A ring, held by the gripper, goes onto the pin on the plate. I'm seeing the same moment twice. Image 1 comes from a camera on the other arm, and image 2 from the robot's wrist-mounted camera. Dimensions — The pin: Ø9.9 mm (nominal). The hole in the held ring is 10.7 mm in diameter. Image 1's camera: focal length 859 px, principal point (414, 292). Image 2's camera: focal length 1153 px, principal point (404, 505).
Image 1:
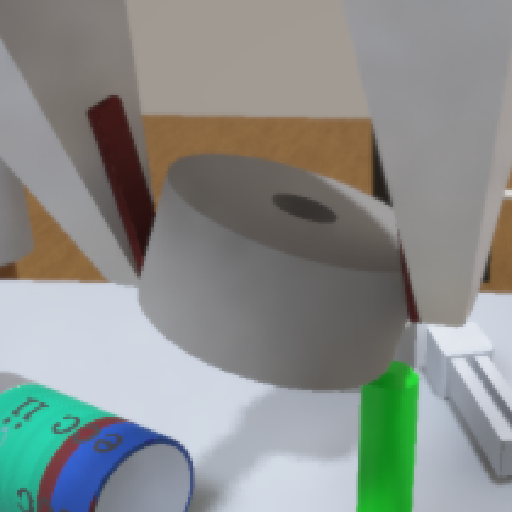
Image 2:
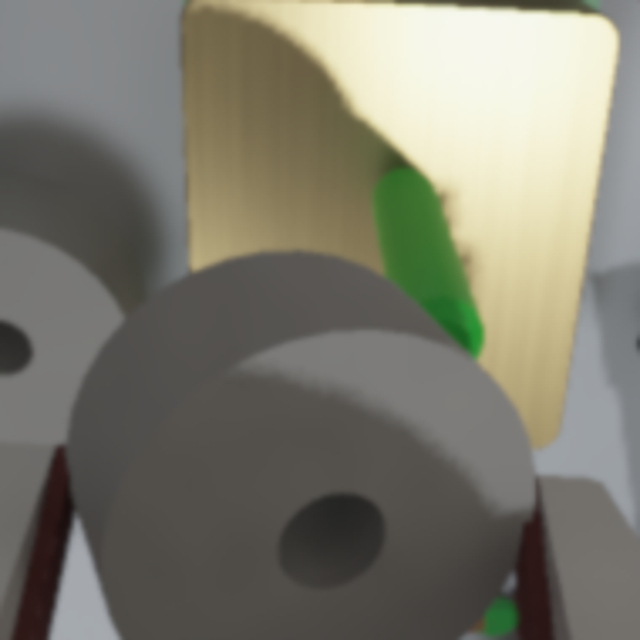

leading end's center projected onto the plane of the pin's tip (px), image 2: (271, 406)

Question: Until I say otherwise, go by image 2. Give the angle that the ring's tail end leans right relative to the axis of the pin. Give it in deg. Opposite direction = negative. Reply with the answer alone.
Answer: 17
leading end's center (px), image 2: (270, 441)
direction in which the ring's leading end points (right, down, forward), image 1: [-0.34, 0.87, 0.35]

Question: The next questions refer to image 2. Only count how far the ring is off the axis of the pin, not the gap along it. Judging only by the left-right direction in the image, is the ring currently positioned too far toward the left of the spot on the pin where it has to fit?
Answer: Yes

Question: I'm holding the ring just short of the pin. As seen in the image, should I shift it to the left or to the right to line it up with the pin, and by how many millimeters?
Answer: To the right, 19.6 mm

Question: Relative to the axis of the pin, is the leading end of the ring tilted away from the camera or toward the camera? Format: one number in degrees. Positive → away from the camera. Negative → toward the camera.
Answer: -3

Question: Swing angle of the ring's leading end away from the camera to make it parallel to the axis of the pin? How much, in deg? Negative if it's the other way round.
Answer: 3
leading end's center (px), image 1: (269, 319)
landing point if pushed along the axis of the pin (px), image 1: (269, 364)
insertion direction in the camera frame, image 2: [-0.08, -0.53, 0.85]
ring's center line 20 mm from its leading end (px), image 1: (304, 208)

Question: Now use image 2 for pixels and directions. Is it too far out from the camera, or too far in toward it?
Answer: Too far out from the camera, 5.3 mm.

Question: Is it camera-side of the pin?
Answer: No.
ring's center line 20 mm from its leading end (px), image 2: (332, 542)
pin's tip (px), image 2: (443, 346)
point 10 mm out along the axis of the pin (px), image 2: (453, 385)
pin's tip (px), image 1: (391, 366)
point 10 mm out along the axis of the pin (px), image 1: (393, 310)

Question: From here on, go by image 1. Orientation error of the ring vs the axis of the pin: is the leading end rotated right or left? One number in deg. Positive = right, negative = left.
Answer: -16

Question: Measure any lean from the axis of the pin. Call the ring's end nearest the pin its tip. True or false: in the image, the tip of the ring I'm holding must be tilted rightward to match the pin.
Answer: True
